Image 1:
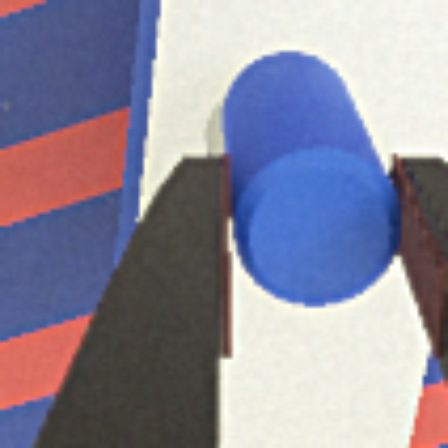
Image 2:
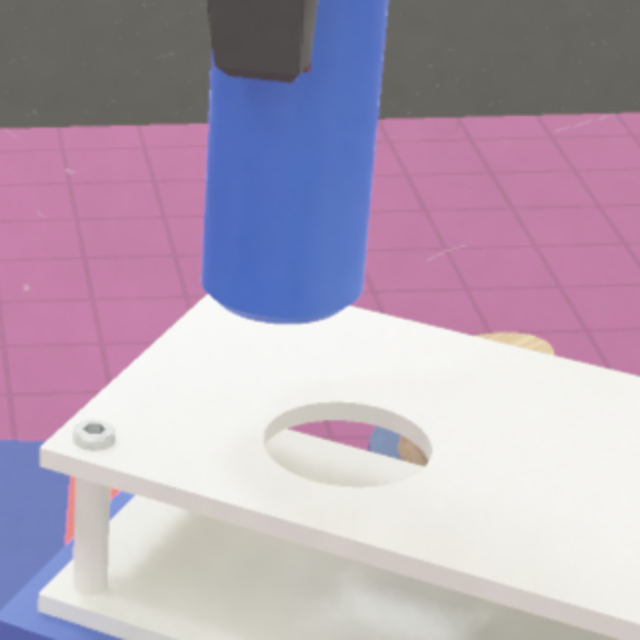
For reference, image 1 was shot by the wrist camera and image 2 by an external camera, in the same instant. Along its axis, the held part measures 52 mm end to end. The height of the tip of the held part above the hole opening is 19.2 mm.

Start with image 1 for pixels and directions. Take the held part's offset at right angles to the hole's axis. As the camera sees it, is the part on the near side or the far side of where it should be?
the near side

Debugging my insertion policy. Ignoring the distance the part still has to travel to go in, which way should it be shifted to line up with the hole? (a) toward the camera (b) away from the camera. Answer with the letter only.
b

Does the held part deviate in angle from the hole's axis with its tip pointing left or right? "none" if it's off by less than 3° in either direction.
none

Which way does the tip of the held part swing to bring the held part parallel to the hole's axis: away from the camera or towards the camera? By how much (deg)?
Towards, 1°

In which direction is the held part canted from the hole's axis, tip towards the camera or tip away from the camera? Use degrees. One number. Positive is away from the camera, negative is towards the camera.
1

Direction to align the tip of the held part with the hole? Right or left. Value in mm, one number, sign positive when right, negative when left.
-4.1

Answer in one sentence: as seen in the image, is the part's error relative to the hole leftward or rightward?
Its error is rightward.
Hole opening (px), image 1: (266,139)
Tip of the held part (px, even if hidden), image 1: (286,112)
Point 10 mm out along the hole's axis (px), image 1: (268,158)
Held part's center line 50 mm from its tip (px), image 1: (318,230)
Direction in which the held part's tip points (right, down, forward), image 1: [-0.03, -0.36, 0.93]
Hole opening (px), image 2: (347,443)
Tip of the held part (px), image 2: (280,296)
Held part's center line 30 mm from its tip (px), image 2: (294,86)
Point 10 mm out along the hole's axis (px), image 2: (353,379)
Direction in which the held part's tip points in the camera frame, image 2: [0.01, 0.87, 0.49]
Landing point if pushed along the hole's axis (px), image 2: (271,418)
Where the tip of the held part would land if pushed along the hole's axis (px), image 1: (281,79)

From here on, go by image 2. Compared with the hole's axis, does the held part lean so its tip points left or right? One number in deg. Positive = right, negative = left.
0

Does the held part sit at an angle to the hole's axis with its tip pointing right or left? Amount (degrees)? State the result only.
0°
